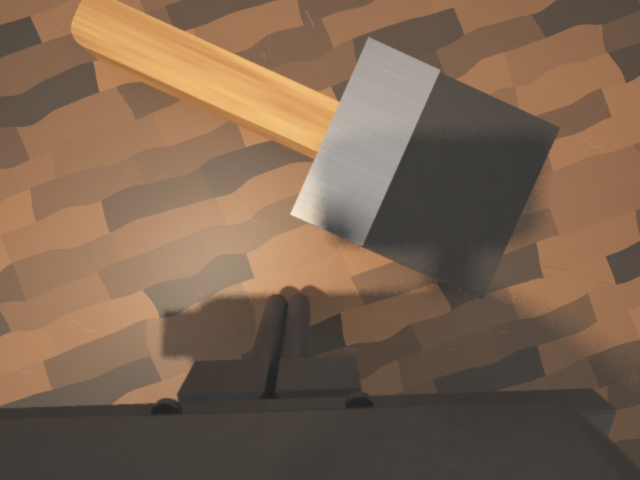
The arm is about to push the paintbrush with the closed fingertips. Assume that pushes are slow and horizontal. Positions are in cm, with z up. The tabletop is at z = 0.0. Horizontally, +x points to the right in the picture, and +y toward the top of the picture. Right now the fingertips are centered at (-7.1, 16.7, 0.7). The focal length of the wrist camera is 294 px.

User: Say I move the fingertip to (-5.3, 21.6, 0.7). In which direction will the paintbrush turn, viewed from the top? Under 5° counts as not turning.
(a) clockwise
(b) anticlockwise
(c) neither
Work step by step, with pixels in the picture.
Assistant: The push goes from (289, 312) to (341, 173).
In the picture, it goes mostly up.
The center of mass is at (352, 144).
The push's line passes through the center of mass.
Pushing up, through the center of mass, slides it with almost no turn.
Answer: c
